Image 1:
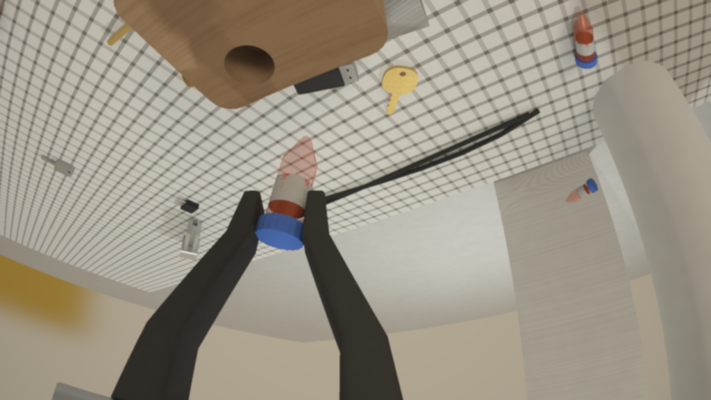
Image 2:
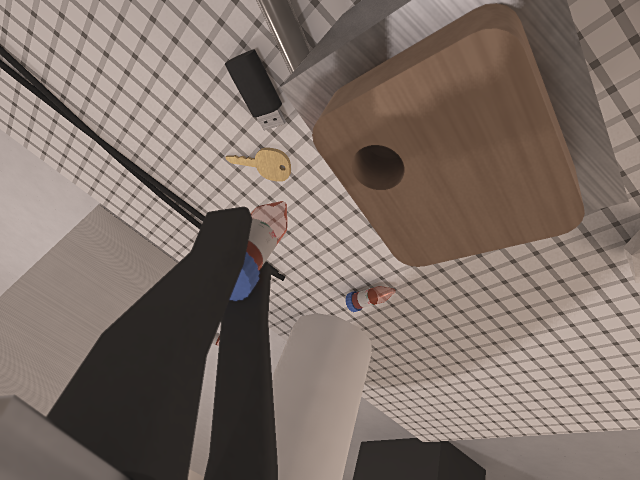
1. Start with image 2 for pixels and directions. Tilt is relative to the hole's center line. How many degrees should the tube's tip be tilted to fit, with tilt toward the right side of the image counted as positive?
-4.4°
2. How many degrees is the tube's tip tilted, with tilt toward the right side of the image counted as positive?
4.4°
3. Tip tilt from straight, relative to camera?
8.0° away from the camera.
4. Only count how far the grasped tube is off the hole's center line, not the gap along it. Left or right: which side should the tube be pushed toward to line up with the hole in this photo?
right
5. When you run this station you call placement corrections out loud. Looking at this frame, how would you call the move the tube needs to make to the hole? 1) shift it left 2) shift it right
2
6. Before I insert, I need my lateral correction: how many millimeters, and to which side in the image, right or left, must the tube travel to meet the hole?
21.2 mm, right
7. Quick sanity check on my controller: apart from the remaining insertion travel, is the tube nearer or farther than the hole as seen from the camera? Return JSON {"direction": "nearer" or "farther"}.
{"direction": "farther"}
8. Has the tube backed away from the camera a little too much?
Yes
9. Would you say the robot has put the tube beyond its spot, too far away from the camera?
Yes
